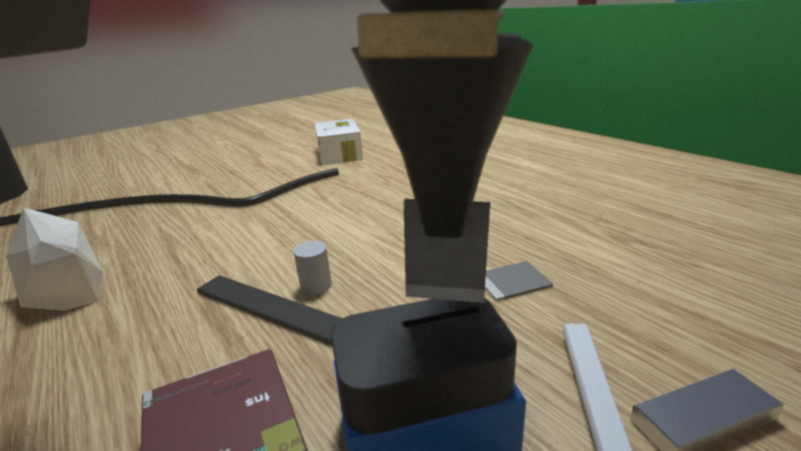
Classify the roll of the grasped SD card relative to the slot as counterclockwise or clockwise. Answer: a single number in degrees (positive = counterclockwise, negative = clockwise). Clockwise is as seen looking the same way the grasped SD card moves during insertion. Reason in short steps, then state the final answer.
Across its bottom, its midline runs from (406, 295) to (484, 301)
Matched to the slot, that would run from (406, 304) to (481, 292)
So it's rolled about 23° clockwise
Final answer: -23

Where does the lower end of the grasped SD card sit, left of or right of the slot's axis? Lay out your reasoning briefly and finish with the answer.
Bottom at (444, 298), slot at (441, 316)
Gap along the axis ≈ 6.9 mm
Pushed straight in, it lands at (445, 316)
Its miss has a component of 3.5 px right
Scale that way ≈ 3.2 px/mm
Offset = 3.5 / 3.2 = 1.1 mm
Final answer: Right

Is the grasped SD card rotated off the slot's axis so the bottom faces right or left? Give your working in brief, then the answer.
Bottom at (444, 298)
20 mm back along its center line: (445, 239)
If it were straight, that would be at (443, 240)
The difference has a component of 2.4 px right
At about 3.49 px/mm, that's 2.4 / 3.49 = 0.7 mm
Its top leans asin(0.7 / 20) = 2° that way, so its bottom points left
Final answer: Left

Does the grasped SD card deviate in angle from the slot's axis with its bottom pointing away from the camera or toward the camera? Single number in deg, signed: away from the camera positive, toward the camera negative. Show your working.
If it were straight, the grasped SD card would be seen about 54° from end-on
It's seen about 56° from end-on
Its top leans 56 - 54 = 2° away from the camera, so its bottom points toward the camera
Final answer: -2

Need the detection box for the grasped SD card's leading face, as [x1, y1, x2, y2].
[405, 293, 484, 303]

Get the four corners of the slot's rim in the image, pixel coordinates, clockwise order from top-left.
(401, 321), (477, 306), (481, 312), (403, 327)

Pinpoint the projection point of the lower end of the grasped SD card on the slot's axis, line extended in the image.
(441, 298)
